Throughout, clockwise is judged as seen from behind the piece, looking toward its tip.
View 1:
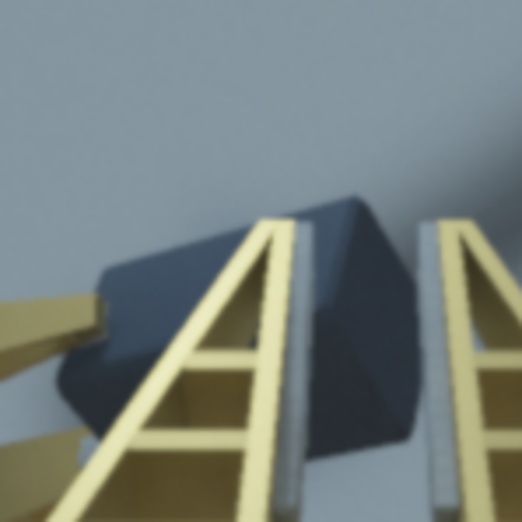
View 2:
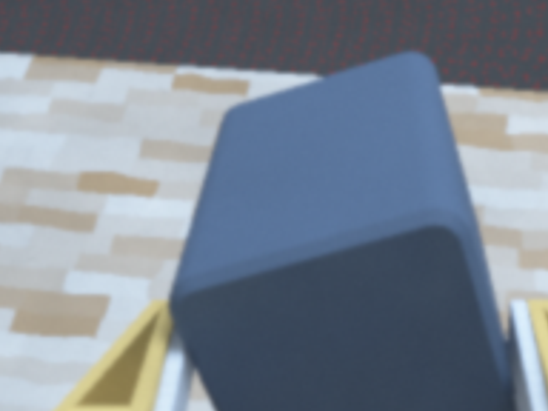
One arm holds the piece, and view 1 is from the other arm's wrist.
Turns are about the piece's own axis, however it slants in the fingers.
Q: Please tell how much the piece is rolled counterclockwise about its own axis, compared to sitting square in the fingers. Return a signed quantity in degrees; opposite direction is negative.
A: 17
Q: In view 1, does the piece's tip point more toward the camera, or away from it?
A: toward
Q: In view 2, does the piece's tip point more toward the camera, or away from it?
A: away
